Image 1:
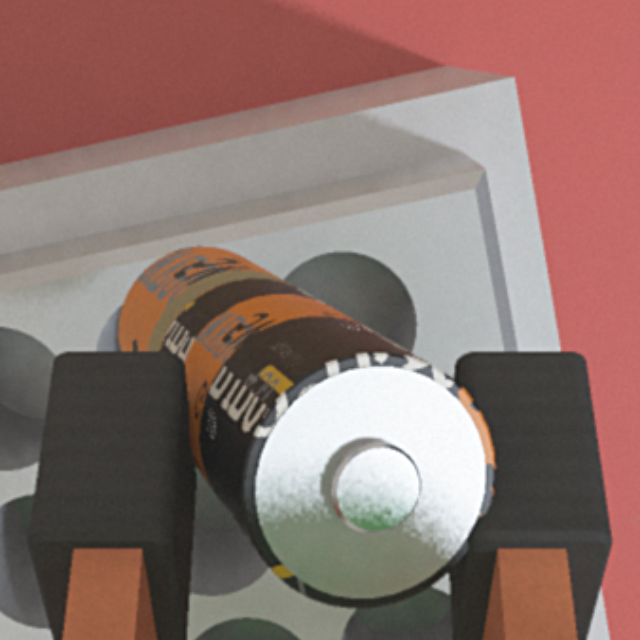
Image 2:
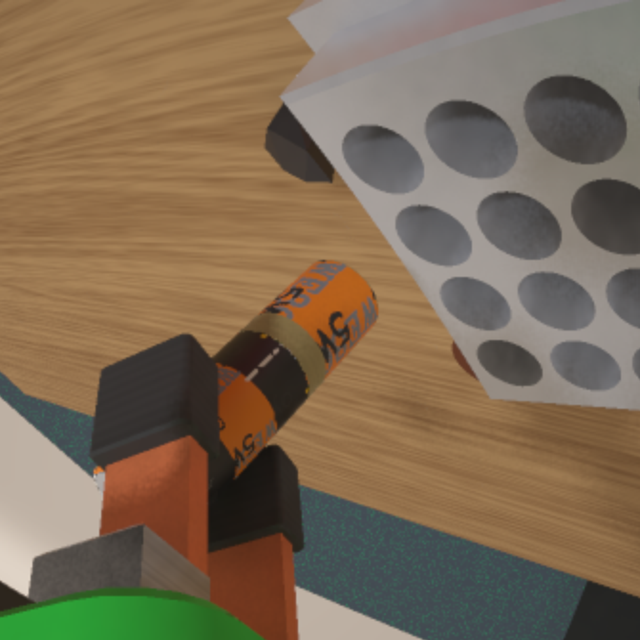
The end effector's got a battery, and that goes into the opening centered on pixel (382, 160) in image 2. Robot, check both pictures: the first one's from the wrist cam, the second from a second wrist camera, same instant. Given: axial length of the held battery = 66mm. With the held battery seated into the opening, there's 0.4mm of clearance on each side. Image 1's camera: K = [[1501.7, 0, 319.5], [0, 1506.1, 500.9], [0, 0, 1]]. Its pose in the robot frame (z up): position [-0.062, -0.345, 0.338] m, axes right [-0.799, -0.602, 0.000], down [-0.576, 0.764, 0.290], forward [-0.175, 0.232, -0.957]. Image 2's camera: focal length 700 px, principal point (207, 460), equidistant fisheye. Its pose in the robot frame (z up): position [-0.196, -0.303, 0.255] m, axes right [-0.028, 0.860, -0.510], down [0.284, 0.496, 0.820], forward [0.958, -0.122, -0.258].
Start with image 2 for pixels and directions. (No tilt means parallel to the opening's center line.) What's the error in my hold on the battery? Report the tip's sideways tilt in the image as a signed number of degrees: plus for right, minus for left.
11°
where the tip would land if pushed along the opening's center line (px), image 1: (217, 292)
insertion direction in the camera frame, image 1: [0.00, -0.29, 0.96]
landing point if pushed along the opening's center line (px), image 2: (390, 214)

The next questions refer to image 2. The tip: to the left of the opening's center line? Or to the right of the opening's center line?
right

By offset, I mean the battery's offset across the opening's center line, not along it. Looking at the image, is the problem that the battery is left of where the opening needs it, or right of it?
It's right of it.
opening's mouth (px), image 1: (342, 326)
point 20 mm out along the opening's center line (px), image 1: (344, 358)
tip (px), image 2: (341, 296)
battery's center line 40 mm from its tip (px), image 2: (224, 414)
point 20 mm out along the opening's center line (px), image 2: (343, 221)

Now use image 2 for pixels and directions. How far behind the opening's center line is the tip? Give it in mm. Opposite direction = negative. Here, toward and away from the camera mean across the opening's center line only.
14.5

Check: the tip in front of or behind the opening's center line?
behind
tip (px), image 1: (201, 330)
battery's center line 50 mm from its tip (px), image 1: (317, 435)

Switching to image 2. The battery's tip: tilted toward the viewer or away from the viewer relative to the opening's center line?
away

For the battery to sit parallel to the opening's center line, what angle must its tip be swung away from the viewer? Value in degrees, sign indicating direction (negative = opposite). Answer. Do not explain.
-10
